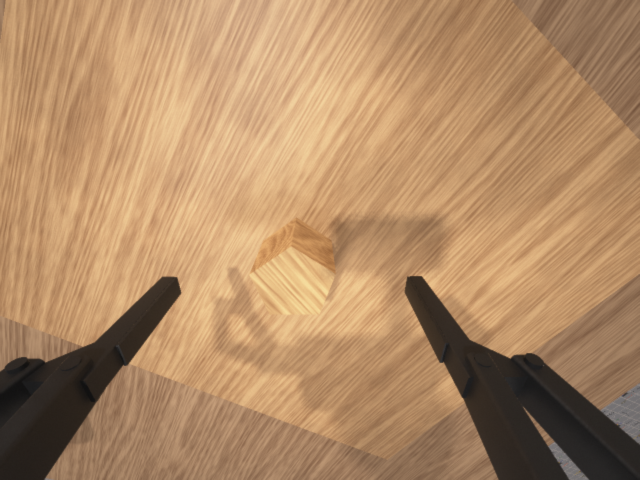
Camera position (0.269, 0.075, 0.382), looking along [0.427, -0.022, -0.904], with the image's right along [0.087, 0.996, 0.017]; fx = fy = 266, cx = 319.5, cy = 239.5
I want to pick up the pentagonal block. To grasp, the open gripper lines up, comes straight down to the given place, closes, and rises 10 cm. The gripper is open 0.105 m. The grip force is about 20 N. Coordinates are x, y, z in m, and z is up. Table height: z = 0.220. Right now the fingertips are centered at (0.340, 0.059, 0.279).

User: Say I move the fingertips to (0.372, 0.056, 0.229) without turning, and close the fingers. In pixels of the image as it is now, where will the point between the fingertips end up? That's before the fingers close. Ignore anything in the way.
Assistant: (301, 283)

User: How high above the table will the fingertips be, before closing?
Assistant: 0.009 m

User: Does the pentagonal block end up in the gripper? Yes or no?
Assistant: Yes
